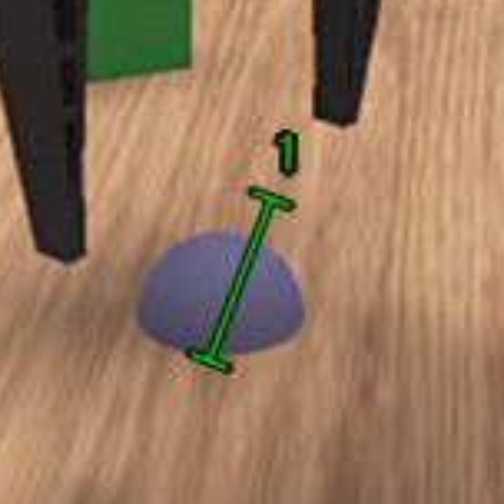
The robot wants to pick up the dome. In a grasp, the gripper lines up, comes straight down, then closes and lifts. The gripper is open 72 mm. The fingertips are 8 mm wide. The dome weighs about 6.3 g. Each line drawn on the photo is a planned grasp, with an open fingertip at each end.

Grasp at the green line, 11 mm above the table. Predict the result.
It slips out of the fingers as they lift.
